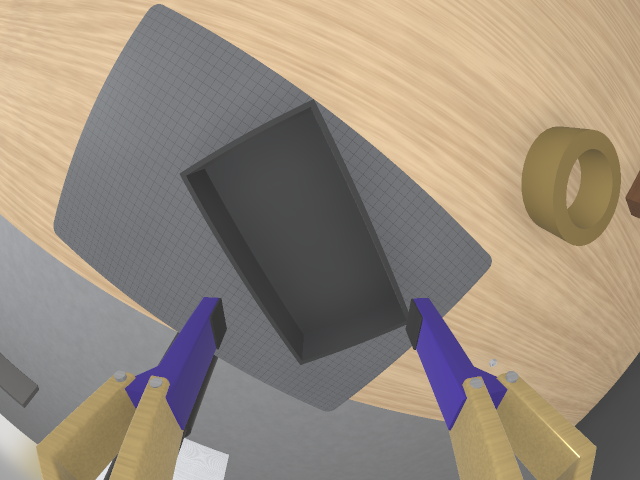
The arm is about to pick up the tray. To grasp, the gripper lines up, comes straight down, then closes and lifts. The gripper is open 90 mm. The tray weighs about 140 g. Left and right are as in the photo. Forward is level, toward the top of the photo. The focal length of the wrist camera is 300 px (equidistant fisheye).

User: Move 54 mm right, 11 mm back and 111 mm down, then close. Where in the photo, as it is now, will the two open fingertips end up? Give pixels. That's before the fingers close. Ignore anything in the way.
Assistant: [327, 248] and [430, 248]

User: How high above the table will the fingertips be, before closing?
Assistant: 13 mm

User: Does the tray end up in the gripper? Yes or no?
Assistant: Yes

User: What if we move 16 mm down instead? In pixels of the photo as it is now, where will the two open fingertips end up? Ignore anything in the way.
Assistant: [232, 297] and [400, 298]

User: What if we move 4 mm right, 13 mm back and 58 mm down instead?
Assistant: [255, 281] and [388, 281]

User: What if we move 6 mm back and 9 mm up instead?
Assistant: [221, 334] and [410, 334]

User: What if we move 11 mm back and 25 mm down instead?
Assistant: [238, 305] and [394, 305]

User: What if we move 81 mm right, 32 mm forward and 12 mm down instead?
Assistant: [391, 243] and [536, 243]

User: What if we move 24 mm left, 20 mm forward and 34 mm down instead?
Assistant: [197, 249] and [355, 250]

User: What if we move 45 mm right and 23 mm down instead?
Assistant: [316, 291] and [468, 287]

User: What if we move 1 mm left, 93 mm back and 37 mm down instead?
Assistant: [256, 385] and [374, 385]
